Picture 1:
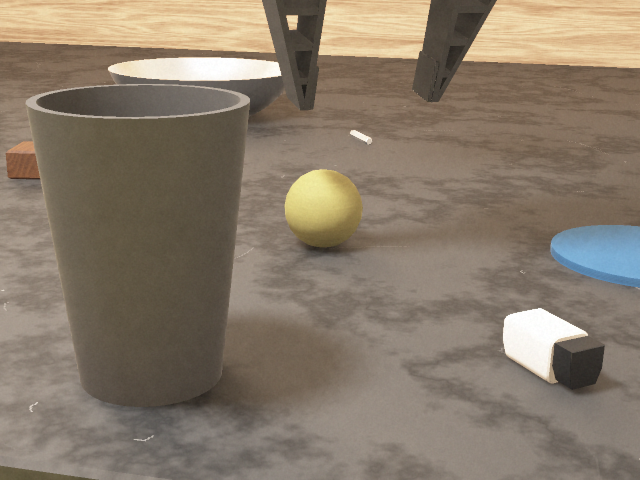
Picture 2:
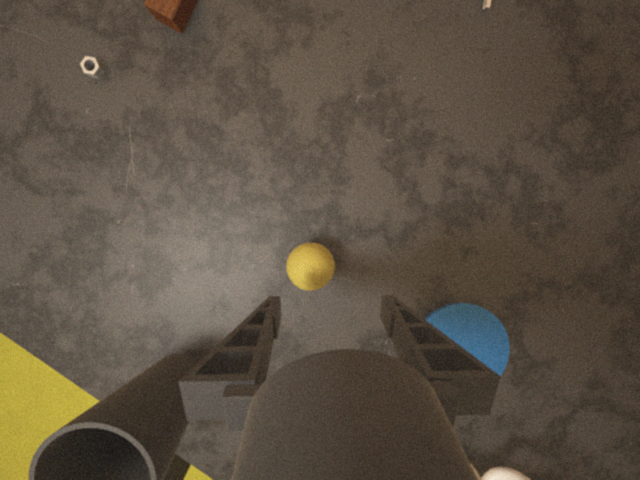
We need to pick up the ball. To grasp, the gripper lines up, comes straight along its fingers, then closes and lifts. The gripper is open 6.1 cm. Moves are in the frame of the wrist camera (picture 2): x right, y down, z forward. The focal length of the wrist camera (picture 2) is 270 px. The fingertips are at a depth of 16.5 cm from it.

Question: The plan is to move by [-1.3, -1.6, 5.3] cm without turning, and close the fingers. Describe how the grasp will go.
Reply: It's held firmly, and lifts cleanly.

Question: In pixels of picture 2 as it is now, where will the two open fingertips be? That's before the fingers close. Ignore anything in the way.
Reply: [274, 270] and [350, 269]

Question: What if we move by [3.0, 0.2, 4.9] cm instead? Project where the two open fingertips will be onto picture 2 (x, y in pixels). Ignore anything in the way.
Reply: [327, 293] and [404, 292]

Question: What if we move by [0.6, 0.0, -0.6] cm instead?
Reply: [289, 309] and [393, 308]
